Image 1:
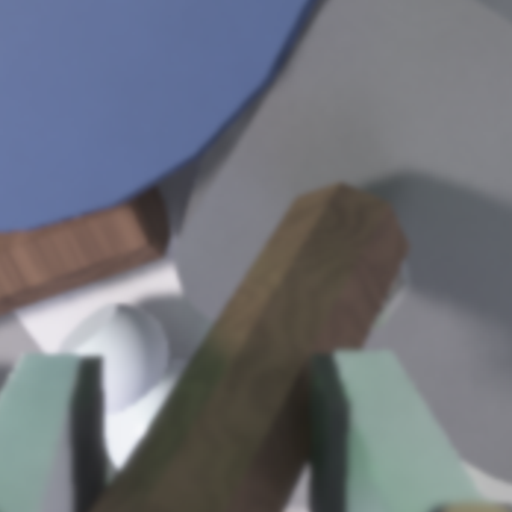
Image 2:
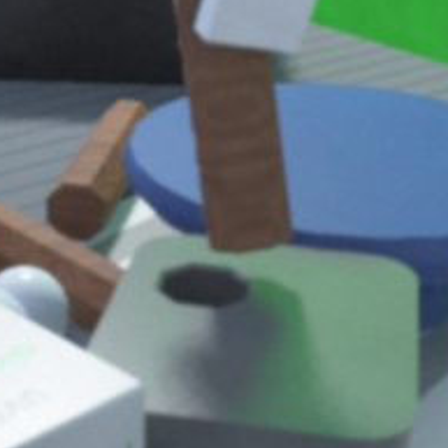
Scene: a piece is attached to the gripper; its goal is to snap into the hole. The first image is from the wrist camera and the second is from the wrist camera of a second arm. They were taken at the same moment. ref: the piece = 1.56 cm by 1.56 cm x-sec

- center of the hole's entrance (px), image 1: (340, 275)
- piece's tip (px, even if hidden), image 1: (346, 238)
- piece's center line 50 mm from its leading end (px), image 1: (214, 475)
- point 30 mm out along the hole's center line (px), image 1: (336, 385)
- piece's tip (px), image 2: (250, 243)
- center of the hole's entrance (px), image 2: (203, 284)
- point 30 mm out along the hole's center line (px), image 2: (211, 132)
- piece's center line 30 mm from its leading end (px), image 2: (229, 83)
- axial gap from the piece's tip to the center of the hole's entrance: 7.6 mm
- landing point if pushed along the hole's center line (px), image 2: (247, 280)
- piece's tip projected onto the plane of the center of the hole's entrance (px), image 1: (347, 215)

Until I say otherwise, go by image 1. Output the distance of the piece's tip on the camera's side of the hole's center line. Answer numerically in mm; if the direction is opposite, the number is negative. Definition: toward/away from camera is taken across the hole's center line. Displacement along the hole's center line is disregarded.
8.7

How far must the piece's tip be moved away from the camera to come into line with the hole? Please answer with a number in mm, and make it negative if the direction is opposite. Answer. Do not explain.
8.7

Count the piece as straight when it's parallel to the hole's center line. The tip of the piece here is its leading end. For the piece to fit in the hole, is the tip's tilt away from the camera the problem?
No

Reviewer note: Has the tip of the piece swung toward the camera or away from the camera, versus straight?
The tip has swung 5.6° toward the camera.

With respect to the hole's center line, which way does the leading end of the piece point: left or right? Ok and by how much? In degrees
right, 14.2°

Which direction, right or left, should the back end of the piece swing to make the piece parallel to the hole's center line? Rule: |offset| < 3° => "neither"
right

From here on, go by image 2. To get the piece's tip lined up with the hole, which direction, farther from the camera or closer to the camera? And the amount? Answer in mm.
closer, 3.1 mm

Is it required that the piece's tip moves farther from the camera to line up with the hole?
no
